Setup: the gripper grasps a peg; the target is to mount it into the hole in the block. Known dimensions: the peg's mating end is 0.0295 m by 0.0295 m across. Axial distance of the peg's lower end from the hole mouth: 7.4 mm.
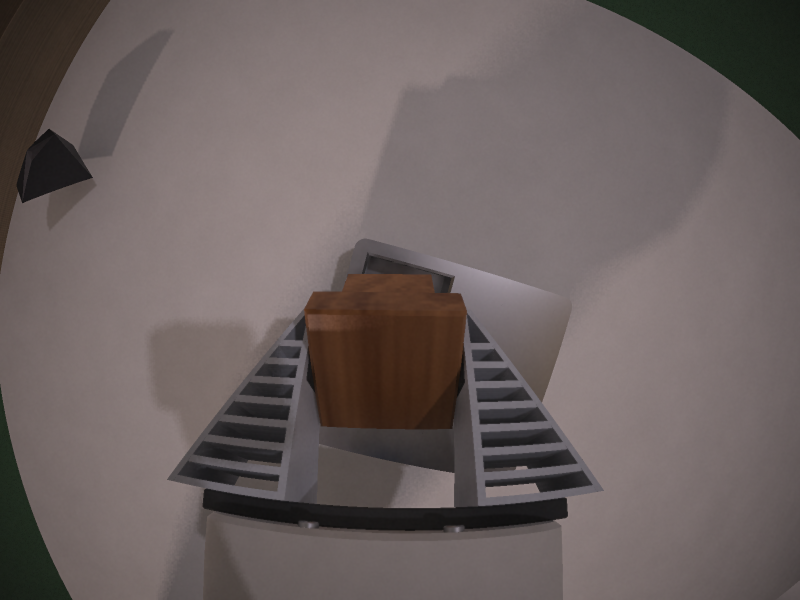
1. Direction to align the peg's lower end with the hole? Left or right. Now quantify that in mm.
right, 4.1 mm

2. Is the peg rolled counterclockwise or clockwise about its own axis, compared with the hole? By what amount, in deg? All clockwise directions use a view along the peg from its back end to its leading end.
counterclockwise, 15 deg

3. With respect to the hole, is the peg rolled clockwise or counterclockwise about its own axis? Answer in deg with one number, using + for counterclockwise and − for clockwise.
+15

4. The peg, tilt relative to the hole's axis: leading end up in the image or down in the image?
up

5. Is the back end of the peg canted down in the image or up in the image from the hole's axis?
down

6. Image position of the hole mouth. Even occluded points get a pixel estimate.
x=399, y=307

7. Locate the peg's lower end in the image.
x=389, y=311

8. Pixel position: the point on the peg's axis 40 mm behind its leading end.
x=385, y=376

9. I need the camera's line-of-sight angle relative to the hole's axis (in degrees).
7 deg

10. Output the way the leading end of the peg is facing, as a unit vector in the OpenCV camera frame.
[0.01, -0.45, 0.89]

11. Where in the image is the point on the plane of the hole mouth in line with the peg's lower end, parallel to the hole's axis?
x=389, y=308

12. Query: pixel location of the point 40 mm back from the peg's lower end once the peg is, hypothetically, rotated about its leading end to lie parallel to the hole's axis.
x=392, y=328
